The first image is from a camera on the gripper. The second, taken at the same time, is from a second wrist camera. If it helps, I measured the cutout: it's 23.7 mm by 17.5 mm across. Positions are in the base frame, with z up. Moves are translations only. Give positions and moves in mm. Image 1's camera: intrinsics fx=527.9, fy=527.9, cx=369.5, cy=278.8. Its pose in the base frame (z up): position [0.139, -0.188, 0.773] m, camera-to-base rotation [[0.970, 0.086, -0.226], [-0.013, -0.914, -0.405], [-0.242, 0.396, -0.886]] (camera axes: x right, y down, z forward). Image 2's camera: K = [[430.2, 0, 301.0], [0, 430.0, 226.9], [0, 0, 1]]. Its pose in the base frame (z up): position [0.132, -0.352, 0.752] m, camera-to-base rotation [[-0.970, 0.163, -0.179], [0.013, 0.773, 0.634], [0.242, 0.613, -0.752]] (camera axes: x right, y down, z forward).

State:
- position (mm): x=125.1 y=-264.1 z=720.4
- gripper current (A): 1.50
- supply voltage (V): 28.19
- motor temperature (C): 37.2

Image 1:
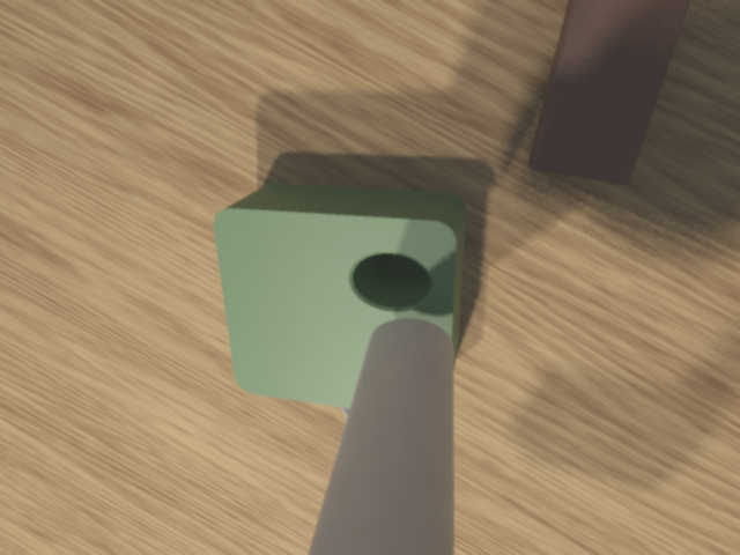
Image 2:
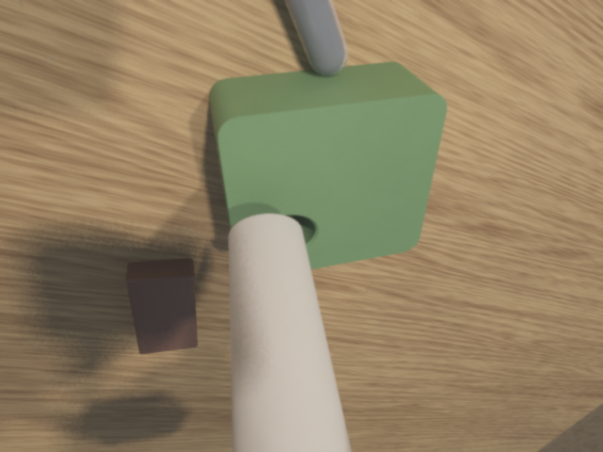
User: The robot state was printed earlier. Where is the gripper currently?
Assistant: x=125.1 y=-264.1 z=720.4
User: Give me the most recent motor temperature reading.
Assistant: 37.2 C
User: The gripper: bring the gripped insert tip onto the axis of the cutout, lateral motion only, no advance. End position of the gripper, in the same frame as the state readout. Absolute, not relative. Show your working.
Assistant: Now at x=125.1 y=-264.1 z=720.4
Move by x=-8.5 y=12.9 z=0.0
x: 125.1 - 8.5 = 116.6
y: -264.1 + 12.9 = -251.2
z: 720.4 + 0.0 = 720.4
=> x=116.6 y=-251.2 z=720.4
